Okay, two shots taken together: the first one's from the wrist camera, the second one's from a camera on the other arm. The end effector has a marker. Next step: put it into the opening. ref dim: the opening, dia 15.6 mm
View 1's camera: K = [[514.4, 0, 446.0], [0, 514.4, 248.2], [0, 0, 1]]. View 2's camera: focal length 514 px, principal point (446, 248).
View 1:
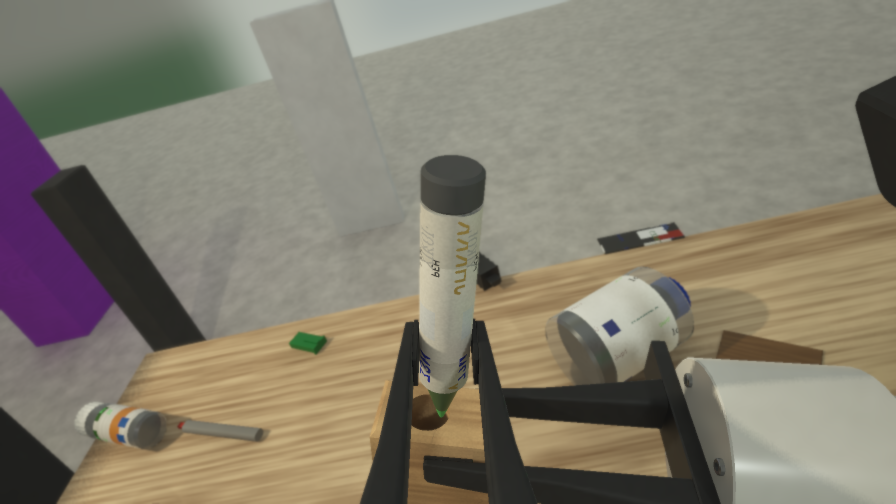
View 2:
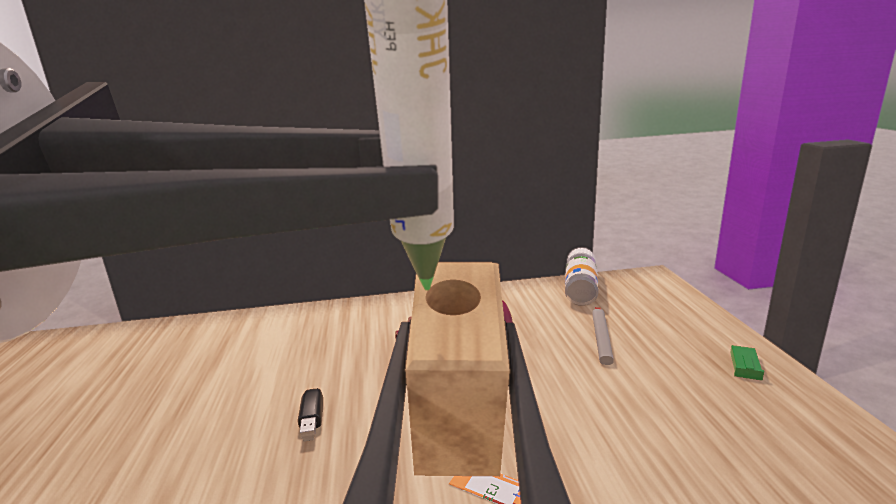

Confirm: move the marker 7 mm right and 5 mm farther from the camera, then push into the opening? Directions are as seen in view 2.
Yes. It's already straight, so go ahead.
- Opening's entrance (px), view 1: (427, 411)
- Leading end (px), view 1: (441, 415)
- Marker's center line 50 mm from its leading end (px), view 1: (447, 299)
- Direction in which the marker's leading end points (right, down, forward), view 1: [-0.04, 0.82, 0.57]
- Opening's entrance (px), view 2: (453, 296)
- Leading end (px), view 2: (427, 288)
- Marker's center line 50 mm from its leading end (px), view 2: (413, 105)
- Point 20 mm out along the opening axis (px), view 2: (453, 237)
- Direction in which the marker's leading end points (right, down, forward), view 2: [0.03, 0.80, 0.59]
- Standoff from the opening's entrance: 7 mm
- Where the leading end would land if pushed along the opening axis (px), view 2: (427, 310)
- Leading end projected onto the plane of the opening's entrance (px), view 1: (441, 430)

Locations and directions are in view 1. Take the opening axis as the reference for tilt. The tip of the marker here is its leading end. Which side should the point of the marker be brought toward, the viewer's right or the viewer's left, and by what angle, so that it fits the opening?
The viewer's right, 2°

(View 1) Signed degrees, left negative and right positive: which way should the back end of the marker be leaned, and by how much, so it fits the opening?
-2°

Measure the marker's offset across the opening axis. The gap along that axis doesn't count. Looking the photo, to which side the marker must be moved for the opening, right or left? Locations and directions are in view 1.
Left

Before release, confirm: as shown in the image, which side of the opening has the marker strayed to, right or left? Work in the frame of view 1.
Right
